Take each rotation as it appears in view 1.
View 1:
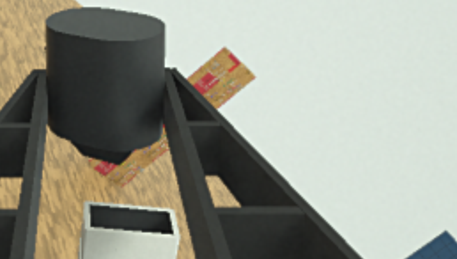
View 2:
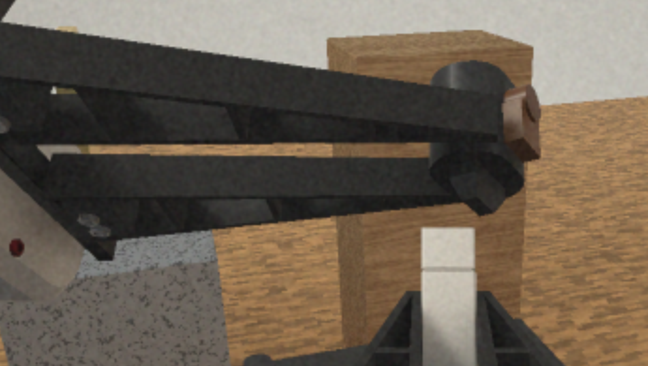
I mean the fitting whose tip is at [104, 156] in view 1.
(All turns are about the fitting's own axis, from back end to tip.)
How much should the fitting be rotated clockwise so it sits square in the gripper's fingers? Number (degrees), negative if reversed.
-29
